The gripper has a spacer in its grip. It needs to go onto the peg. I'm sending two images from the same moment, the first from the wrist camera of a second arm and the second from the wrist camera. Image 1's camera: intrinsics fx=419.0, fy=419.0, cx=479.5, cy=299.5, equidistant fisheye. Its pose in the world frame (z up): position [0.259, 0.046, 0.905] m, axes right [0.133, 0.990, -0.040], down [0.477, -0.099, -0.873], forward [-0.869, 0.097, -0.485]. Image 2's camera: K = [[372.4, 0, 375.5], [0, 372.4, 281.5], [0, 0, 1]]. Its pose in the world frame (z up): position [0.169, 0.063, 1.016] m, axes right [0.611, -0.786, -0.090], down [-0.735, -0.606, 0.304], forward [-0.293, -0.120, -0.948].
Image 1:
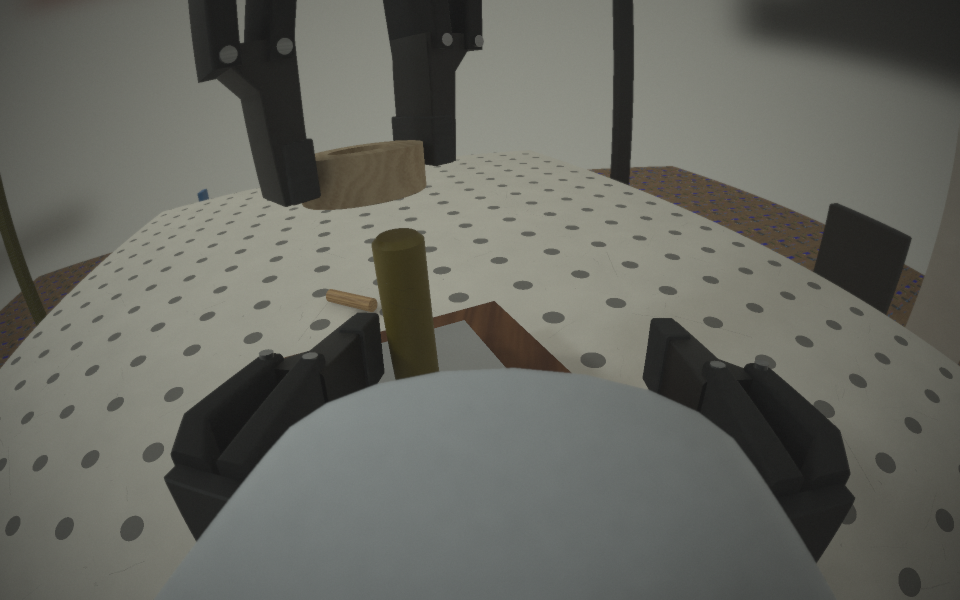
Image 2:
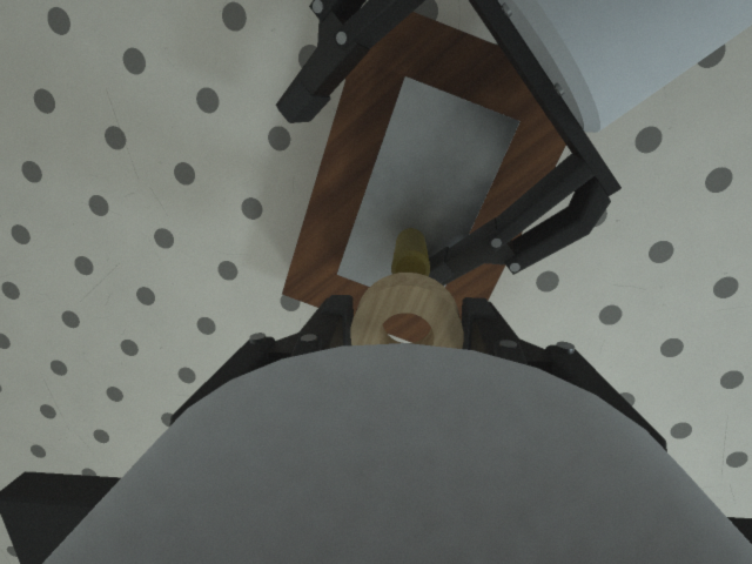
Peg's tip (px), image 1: [397, 234]
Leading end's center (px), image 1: [364, 193]
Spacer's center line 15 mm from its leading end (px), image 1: [358, 149]
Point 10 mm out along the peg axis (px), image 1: [393, 204]
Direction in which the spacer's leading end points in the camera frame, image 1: [0.05, 0.89, 0.45]
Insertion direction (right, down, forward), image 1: [0.04, 0.87, 0.49]
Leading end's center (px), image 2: [407, 320]
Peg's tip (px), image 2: [410, 270]
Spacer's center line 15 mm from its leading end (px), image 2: [406, 338]
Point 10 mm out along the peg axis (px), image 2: [410, 277]
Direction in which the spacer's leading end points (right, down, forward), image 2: [0.11, -0.34, 0.94]
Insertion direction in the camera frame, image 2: [0.09, -0.30, 0.95]
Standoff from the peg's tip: 10.9 mm
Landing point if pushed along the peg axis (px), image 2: [407, 310]
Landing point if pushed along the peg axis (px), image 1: [368, 223]
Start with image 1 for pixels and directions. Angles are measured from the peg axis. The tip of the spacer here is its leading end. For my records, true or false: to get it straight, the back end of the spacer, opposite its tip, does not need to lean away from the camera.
True
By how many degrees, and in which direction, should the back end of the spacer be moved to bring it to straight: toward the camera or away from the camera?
2°, toward the camera
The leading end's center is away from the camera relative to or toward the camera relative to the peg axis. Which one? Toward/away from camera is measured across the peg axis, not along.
Away
